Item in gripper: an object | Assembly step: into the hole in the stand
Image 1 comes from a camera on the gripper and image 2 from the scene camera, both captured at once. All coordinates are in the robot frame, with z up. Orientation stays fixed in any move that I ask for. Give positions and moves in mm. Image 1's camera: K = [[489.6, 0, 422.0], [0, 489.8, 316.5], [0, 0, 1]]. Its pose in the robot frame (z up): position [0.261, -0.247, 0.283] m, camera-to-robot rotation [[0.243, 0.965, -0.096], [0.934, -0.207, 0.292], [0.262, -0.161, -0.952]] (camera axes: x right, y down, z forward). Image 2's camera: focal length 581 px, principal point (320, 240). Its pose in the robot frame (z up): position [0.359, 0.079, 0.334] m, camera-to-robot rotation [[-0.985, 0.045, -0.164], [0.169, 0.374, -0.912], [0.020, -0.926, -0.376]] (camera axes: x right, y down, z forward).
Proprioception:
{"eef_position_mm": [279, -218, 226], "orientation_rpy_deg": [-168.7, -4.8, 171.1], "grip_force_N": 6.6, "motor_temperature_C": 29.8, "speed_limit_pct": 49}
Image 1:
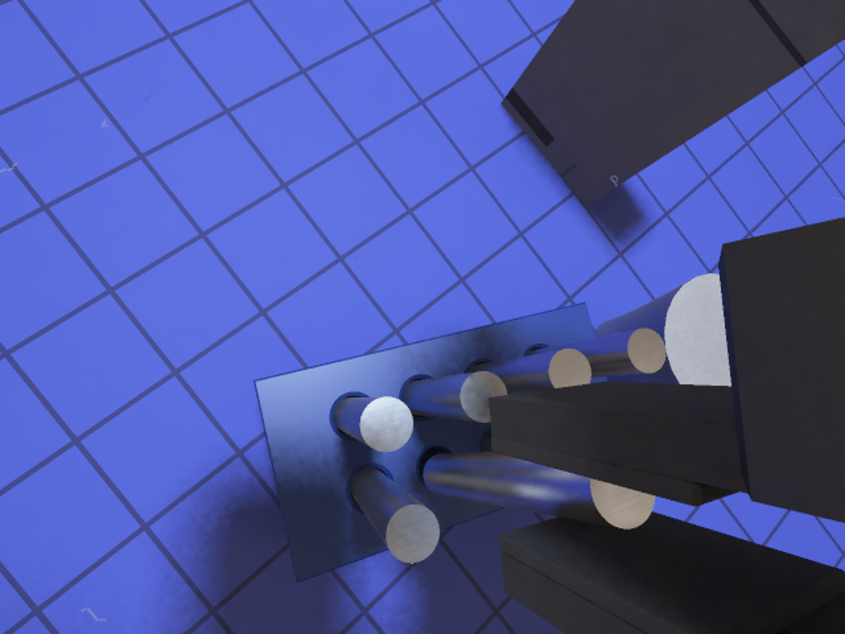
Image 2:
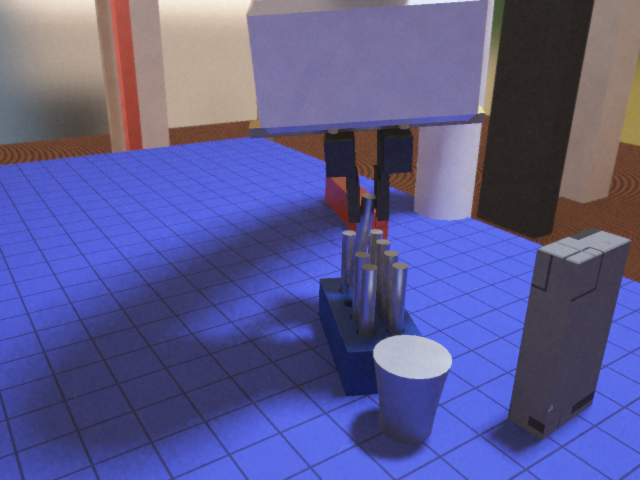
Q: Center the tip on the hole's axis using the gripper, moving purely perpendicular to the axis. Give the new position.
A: [280, -215, 226]
